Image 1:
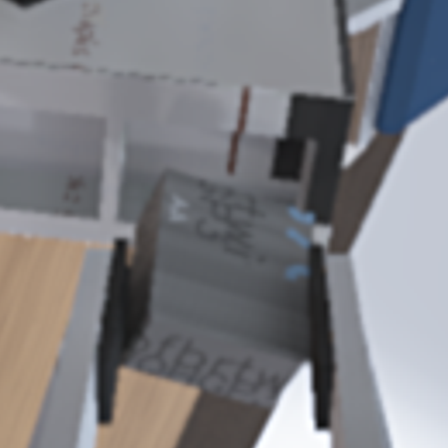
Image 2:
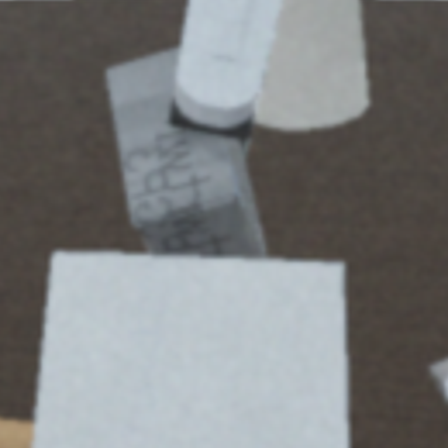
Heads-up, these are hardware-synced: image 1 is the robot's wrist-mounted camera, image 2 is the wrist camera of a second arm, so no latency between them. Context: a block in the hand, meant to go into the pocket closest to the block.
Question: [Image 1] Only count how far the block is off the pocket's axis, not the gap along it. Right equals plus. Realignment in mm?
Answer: -1.8 mm

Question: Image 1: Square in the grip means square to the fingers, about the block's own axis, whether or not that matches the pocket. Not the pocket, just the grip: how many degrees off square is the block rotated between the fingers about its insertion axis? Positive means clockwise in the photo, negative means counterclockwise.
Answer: 21°

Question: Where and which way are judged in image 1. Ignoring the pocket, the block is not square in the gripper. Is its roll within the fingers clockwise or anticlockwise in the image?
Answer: Clockwise

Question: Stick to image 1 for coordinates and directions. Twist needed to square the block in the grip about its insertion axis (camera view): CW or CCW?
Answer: CCW

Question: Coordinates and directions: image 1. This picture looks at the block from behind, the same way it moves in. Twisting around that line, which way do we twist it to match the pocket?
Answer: Counterclockwise.

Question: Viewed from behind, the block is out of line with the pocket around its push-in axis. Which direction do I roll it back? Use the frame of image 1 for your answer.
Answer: Counterclockwise

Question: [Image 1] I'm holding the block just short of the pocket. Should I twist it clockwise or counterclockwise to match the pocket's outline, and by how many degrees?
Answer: Counterclockwise, 16 degrees.

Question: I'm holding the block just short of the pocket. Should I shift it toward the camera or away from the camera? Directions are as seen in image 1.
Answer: I should shift it away from the camera.

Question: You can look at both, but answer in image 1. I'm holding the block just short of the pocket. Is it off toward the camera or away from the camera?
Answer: It's off toward the camera.

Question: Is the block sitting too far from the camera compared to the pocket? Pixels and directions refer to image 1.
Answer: No

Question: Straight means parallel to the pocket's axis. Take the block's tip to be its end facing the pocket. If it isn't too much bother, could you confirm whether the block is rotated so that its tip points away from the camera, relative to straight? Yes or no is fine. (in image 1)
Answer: No

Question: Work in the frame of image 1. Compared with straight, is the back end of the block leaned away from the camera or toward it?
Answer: Away from the camera

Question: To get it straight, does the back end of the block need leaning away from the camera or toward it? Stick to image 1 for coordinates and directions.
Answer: Toward the camera
